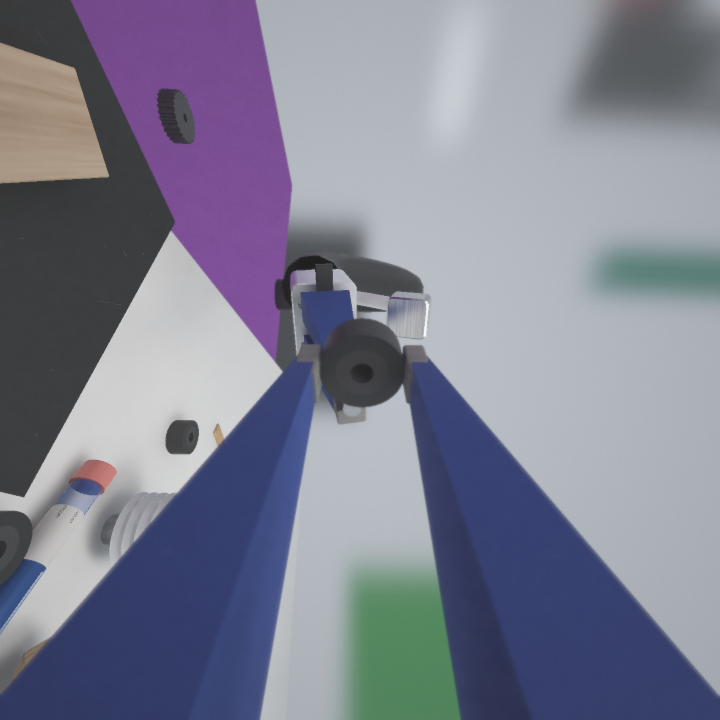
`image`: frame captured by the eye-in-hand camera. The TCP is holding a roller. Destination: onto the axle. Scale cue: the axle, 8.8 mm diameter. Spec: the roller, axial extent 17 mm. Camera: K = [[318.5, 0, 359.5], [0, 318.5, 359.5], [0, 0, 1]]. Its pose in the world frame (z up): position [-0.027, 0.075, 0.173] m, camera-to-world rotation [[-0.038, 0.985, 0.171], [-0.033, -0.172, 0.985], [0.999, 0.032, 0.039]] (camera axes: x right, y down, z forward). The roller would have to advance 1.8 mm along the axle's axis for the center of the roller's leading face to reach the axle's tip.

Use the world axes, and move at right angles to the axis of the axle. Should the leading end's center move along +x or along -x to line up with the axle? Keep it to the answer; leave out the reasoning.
+x
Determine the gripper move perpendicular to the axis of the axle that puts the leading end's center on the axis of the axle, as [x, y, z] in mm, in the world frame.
[29.8, 8.4, -3.5]
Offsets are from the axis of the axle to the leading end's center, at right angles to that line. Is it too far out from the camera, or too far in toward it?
Too far in toward the camera, 30.8 mm.
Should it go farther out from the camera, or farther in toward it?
Farther out from the camera, 30.8 mm.
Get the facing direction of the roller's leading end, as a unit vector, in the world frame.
[-0.35, 0.94, 0.03]
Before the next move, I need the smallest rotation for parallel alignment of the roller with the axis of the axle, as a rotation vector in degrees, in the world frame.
[0, 0, -5]
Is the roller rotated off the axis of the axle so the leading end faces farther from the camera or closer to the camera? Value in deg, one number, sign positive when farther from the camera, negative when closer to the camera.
-5
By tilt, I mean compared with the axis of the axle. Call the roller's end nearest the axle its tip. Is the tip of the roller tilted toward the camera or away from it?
toward
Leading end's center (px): (362, 353)
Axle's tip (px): (352, 409)
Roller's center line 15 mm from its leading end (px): (362, 371)
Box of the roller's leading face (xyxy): [324, 317, 400, 384]
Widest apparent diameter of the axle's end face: 18 px
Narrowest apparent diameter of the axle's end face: 15 px
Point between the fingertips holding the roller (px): (362, 360)
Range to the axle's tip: 15.7 cm
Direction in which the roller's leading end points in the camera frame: [0.01, -0.50, 0.86]
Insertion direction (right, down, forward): [0.00, -0.43, 0.90]
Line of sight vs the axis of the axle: 34°
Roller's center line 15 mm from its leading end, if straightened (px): (362, 368)
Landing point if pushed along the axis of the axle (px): (362, 351)
